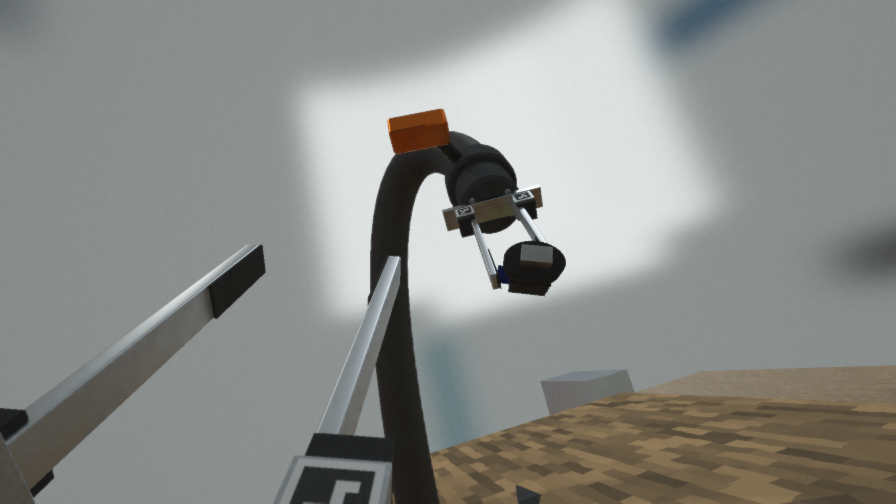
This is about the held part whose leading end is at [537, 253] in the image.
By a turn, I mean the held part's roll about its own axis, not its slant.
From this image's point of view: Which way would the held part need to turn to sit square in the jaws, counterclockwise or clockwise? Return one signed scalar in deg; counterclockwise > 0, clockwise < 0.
+21

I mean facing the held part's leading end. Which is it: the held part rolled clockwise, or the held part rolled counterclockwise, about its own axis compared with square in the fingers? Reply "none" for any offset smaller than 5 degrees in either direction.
Clockwise
